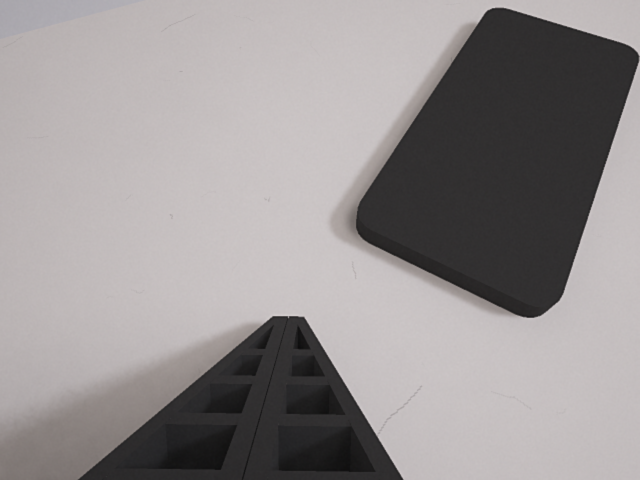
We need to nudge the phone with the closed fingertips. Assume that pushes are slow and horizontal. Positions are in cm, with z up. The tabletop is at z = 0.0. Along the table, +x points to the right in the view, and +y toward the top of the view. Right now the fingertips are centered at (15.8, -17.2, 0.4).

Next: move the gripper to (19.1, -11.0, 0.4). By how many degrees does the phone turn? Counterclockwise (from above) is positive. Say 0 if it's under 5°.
-10

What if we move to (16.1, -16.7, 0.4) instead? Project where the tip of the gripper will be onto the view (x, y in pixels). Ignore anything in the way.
(297, 317)
